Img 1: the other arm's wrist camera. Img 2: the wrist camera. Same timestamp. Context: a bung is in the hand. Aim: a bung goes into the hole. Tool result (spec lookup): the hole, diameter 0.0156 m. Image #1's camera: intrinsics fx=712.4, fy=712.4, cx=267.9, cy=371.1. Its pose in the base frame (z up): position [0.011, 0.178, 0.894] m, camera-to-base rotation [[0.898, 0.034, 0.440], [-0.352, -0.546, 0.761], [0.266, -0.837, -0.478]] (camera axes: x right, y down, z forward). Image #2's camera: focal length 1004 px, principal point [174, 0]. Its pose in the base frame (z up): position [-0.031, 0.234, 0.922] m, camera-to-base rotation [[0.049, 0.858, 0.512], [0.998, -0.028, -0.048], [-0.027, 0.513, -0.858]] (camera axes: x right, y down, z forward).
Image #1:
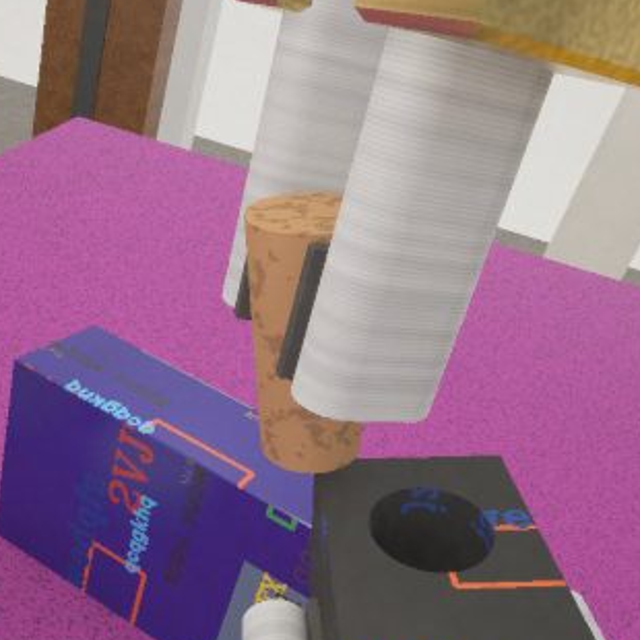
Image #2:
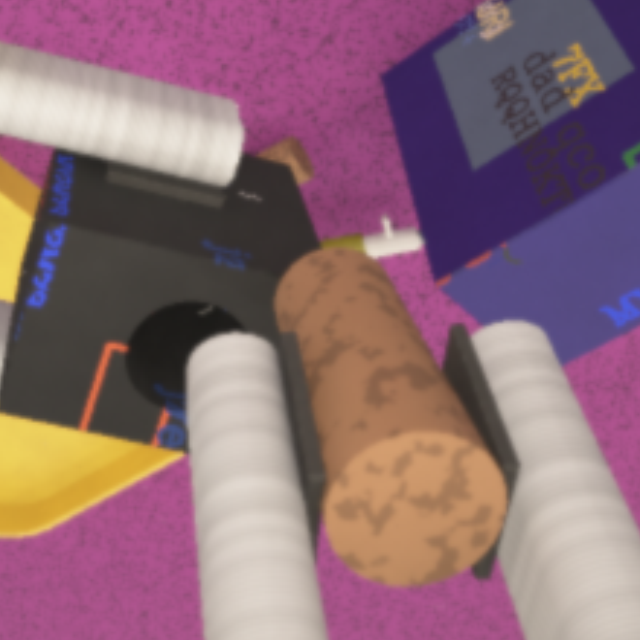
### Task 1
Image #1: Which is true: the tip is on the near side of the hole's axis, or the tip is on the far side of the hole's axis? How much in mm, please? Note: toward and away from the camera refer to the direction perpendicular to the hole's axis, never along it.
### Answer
Far side, 10.1 mm
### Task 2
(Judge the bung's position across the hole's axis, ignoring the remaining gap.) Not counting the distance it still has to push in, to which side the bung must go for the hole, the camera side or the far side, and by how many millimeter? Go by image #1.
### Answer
To the camera side, 10.1 mm.
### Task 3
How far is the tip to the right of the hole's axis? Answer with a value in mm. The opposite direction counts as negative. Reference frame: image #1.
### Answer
-16.6
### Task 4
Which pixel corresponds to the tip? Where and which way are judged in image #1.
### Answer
[310, 441]
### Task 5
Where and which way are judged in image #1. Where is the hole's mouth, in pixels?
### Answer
[430, 527]
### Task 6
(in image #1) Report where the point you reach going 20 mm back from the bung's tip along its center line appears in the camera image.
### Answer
[311, 312]
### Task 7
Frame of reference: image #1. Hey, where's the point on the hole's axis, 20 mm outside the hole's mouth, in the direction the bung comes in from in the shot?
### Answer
[449, 393]
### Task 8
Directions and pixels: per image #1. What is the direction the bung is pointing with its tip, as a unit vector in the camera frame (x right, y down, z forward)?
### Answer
[0.03, 0.86, 0.51]
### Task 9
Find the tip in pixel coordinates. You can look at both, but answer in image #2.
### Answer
[334, 301]
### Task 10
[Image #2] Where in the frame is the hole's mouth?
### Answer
[188, 357]
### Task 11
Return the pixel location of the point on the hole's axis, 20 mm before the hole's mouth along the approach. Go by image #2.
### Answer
[201, 476]
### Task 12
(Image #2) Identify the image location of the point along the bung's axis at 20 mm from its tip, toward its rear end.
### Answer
[377, 412]
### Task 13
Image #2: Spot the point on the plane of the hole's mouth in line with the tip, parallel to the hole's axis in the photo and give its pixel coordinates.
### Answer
[327, 282]
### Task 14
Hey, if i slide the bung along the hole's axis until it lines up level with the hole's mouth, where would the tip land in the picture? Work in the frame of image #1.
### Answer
[310, 465]
